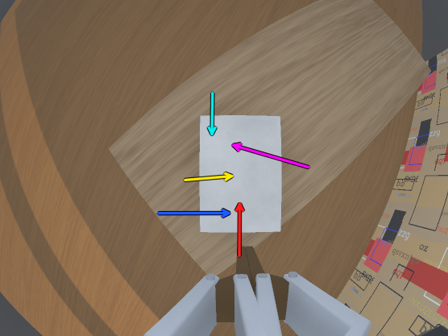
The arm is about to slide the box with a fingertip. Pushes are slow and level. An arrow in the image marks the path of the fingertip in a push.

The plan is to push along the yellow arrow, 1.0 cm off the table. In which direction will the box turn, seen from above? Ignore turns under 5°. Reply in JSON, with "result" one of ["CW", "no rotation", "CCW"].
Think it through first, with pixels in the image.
The push goes from (184, 180) to (231, 176).
In the image, it goes mostly right.
The center of mass is at (240, 173).
The push's line passes through the center of mass.
Pushing right, through the center of mass, slides it with almost no turn.
Answer: {"result": "no rotation"}
